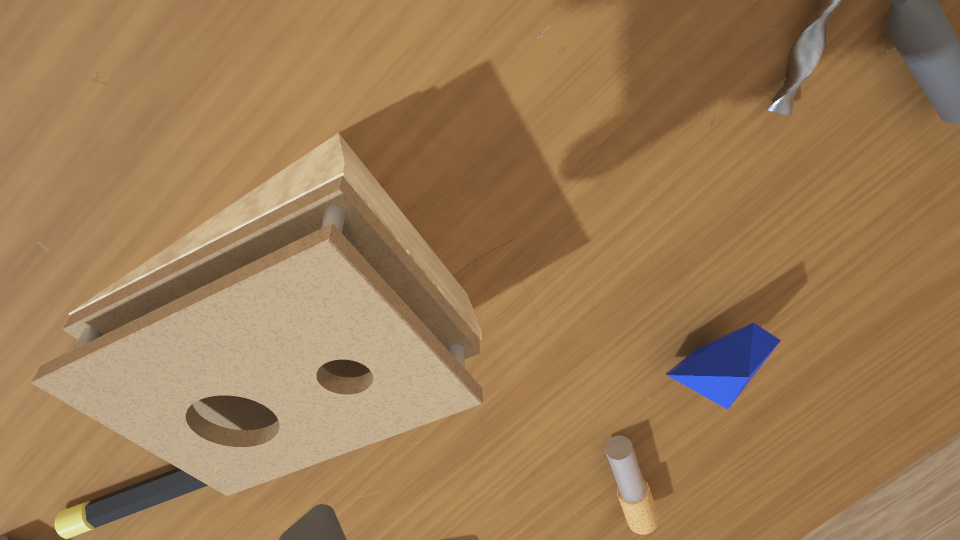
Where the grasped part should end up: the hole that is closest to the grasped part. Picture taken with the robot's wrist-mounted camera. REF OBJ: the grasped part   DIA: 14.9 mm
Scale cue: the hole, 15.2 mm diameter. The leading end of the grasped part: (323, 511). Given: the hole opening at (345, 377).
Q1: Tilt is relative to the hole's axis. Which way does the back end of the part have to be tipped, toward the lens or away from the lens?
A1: Away from the lens
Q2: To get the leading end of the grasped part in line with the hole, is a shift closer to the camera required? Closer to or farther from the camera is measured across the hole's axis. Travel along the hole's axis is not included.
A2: No
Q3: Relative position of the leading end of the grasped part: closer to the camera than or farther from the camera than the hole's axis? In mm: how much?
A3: Closer, 3.5 mm
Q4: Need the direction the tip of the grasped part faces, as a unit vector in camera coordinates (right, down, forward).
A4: [-0.01, -0.52, 0.85]
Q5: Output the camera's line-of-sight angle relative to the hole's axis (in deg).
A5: 52°
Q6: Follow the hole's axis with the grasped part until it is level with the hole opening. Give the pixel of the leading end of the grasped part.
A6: (344, 369)
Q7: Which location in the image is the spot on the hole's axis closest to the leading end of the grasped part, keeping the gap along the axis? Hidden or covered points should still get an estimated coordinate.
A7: (324, 518)
